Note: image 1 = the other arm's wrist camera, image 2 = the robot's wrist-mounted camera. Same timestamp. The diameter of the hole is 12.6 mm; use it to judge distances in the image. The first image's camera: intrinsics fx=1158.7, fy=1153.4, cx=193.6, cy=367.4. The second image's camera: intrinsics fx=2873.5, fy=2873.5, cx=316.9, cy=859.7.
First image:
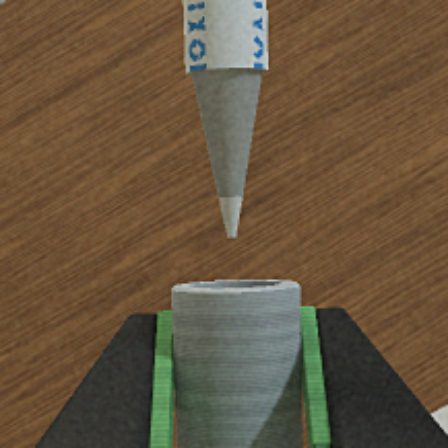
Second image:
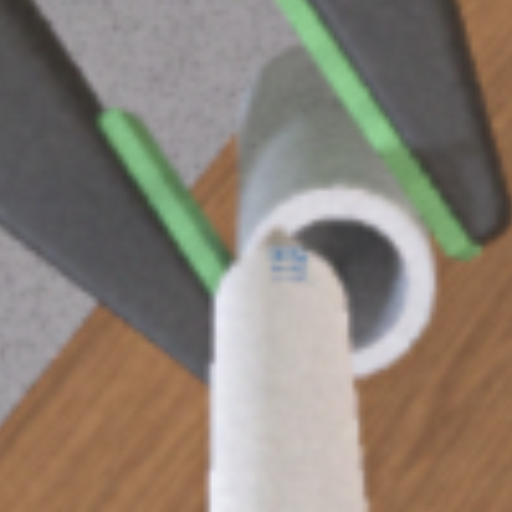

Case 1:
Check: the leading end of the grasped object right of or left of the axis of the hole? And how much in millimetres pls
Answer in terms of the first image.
0 mm
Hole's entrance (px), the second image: (337, 286)
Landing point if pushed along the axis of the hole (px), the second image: (276, 206)

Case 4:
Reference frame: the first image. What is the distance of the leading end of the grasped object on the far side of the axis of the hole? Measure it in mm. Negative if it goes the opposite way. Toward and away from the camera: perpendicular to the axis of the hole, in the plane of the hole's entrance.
-9

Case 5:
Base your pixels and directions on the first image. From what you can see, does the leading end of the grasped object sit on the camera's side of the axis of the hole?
Yes
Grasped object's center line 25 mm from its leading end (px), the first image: (225, 35)
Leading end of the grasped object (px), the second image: (277, 229)
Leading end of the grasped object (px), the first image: (231, 237)
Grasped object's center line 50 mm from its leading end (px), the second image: (285, 450)

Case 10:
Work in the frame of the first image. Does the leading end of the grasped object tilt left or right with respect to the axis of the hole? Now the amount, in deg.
0.0 degrees
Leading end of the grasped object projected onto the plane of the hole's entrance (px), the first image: (233, 289)
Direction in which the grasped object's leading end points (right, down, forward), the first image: [0.03, 0.99, 0.14]
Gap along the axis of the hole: 7 mm
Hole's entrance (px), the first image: (235, 284)
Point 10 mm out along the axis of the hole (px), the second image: (340, 324)

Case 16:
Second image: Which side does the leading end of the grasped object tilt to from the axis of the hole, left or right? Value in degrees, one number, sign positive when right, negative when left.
0.0
